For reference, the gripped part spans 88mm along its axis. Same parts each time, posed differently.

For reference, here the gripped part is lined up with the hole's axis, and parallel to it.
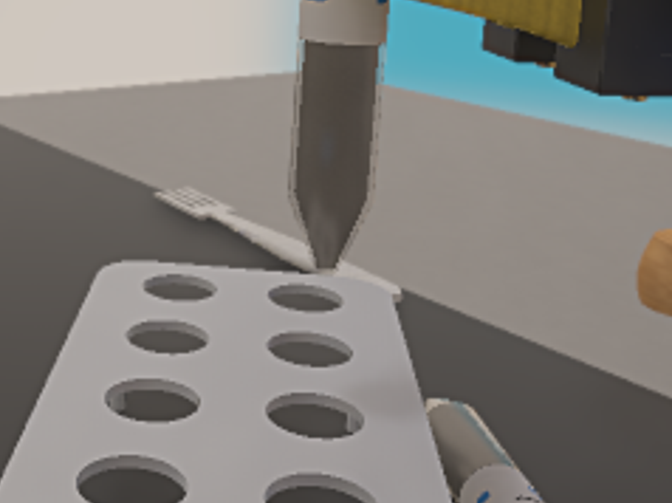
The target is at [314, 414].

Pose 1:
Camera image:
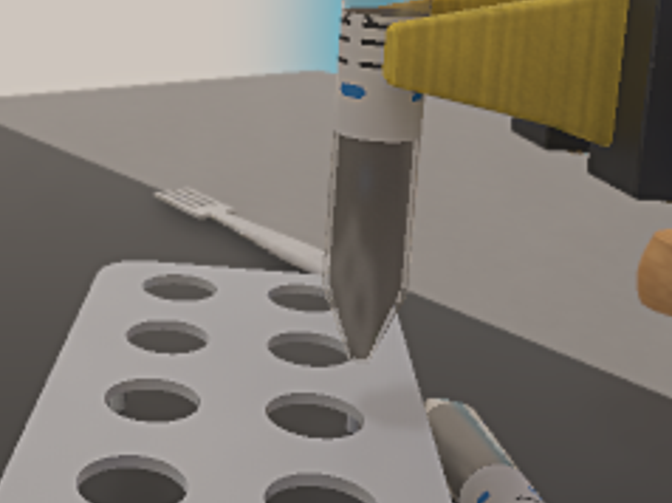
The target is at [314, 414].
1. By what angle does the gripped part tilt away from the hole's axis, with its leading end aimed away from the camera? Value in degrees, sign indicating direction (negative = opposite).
0
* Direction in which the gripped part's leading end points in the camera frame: [-0.04, 0.98, 0.17]

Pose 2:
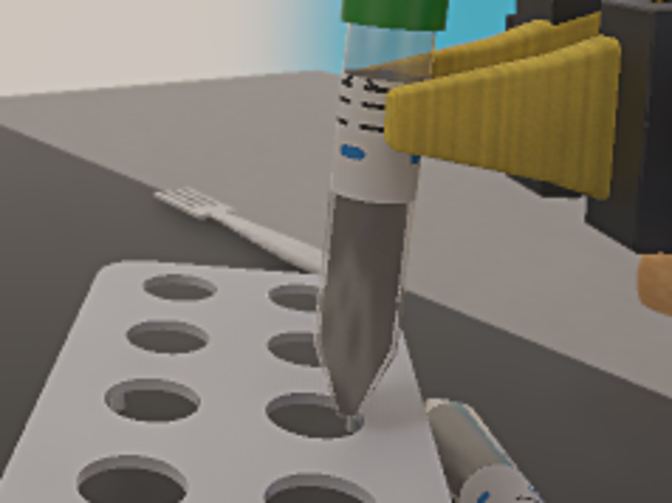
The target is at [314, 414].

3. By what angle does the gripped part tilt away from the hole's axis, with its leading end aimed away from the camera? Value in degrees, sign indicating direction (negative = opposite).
-2
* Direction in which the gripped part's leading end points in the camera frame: [-0.08, 0.99, 0.15]

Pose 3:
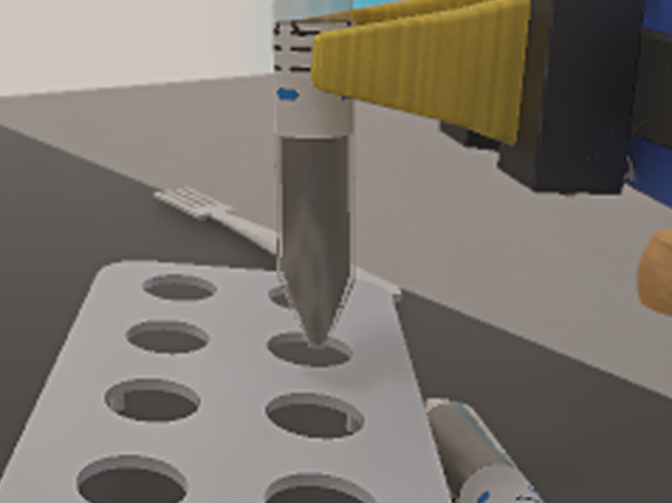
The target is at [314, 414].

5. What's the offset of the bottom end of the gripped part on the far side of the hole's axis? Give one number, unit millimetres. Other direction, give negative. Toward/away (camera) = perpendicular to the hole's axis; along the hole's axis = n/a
14.9

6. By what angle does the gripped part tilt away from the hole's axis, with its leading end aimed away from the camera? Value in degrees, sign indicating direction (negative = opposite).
-3
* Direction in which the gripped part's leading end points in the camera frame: [0.03, 0.99, 0.11]

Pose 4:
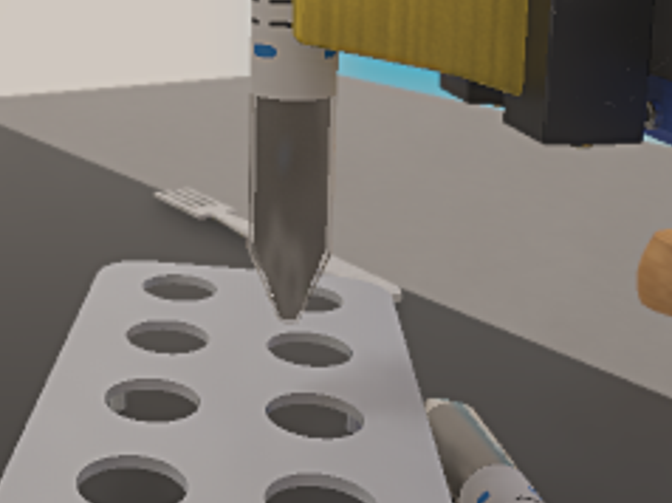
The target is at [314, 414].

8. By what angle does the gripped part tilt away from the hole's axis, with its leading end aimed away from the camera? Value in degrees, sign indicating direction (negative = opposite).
1
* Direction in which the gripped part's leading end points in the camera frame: [0.00, 0.98, 0.18]

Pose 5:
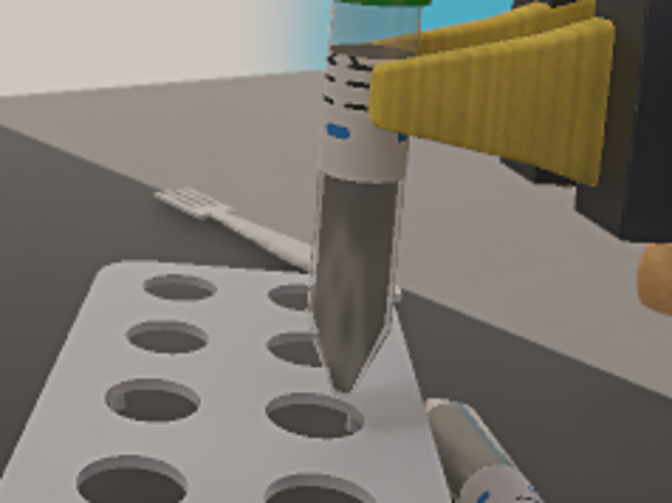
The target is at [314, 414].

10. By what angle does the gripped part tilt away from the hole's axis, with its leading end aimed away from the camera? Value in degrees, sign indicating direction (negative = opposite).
2
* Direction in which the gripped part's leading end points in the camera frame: [-0.04, 0.98, 0.20]

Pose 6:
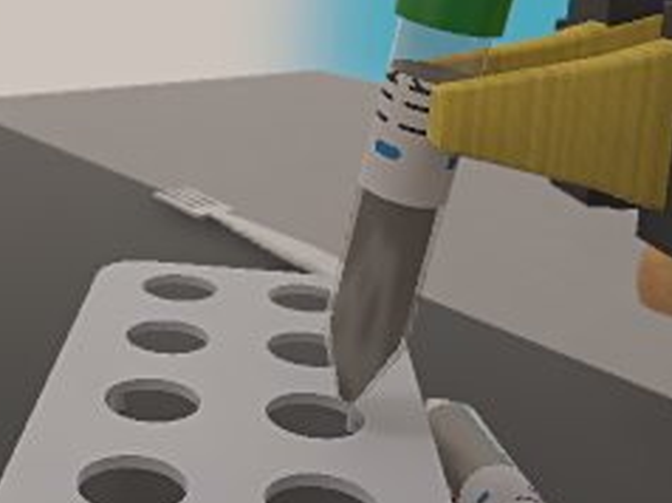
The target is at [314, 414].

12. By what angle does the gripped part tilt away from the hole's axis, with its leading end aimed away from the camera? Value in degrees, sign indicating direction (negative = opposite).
5
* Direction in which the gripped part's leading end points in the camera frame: [-0.18, 0.94, 0.28]

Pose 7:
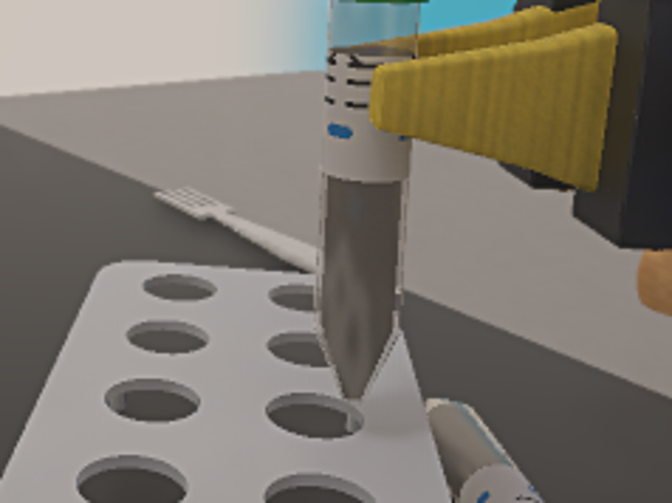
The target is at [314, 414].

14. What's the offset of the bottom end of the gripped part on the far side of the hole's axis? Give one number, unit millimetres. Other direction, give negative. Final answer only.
-2.6

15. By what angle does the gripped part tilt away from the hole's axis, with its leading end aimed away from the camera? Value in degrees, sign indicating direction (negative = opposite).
-1
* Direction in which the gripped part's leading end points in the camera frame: [-0.02, 0.99, 0.15]
